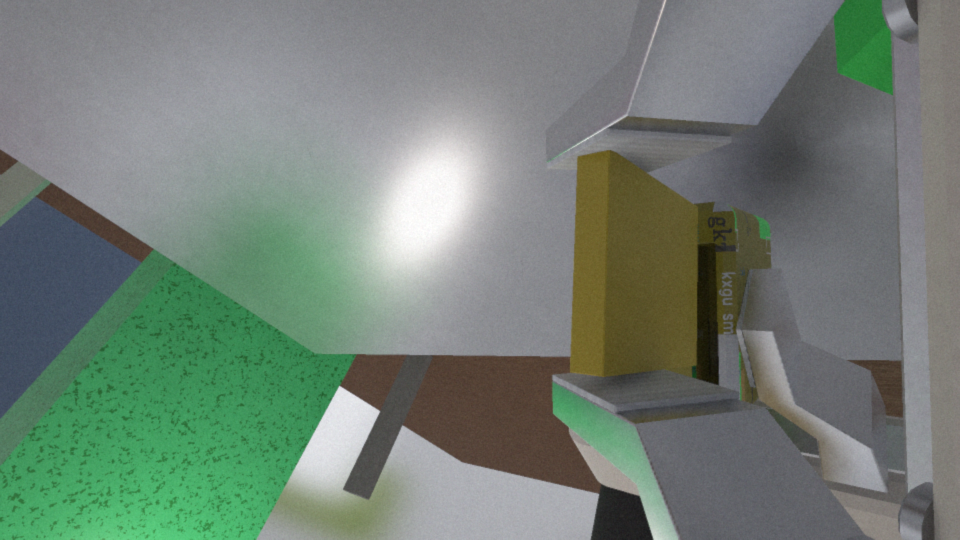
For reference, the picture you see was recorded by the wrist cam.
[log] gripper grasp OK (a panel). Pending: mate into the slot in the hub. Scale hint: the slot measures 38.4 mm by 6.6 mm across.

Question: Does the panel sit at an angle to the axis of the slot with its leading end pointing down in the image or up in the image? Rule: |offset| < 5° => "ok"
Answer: down

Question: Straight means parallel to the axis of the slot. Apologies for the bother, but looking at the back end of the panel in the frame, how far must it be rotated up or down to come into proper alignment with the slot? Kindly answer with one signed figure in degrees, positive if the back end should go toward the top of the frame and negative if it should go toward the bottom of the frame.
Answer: -7°
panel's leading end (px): x=683, y=284
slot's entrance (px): x=703, y=317
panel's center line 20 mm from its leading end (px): x=652, y=276
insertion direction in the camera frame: [0.64, -0.01, 0.77]
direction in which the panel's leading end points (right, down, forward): [0.66, 0.11, 0.74]
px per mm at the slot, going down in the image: 3.9
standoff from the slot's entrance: 11.7 mm
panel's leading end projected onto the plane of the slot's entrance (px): x=697, y=283
